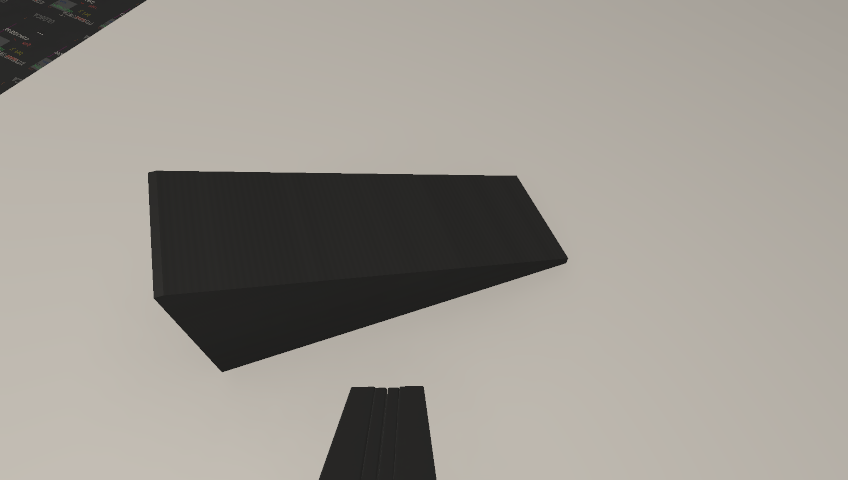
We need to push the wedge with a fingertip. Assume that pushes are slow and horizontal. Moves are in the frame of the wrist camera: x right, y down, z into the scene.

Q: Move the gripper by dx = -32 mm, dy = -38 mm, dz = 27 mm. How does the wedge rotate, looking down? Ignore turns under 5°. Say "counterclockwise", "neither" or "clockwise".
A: clockwise

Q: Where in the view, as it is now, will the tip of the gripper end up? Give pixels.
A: [277, 253]

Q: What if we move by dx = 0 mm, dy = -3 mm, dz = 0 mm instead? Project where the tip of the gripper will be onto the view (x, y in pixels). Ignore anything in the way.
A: [388, 420]

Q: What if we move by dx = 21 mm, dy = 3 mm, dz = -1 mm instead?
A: [487, 453]

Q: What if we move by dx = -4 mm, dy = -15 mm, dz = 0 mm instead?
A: [368, 365]

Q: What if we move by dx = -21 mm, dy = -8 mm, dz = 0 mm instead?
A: [289, 397]

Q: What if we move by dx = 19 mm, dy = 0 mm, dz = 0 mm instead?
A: [479, 437]

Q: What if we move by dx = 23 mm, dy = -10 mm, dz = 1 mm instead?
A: [494, 388]
